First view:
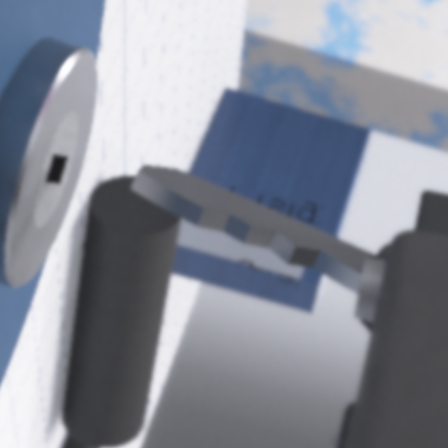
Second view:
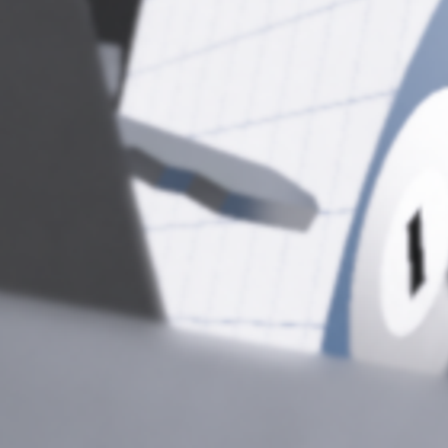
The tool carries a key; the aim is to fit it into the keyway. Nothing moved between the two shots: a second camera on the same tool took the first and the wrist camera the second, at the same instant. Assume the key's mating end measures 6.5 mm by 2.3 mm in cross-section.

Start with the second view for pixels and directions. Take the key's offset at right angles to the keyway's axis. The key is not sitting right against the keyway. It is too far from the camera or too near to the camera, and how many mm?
Too far from the camera, by 3 mm.

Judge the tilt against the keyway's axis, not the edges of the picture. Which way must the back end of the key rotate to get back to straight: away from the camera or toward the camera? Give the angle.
Away from the camera, 6°

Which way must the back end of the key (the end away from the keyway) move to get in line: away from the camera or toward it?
Away from the camera

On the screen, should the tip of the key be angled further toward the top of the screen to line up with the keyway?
Yes

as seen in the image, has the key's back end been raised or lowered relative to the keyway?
it's been raised.

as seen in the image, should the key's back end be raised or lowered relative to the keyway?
it should be lowered.

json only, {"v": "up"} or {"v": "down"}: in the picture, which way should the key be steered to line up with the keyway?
{"v": "down"}

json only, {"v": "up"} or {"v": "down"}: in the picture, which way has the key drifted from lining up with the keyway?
{"v": "up"}

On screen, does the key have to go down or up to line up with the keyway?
Down

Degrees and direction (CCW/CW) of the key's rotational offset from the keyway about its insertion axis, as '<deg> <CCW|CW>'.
24 CCW

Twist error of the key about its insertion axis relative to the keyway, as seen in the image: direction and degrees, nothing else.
counterclockwise 24°

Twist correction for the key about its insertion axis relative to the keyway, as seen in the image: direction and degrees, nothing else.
clockwise 24°
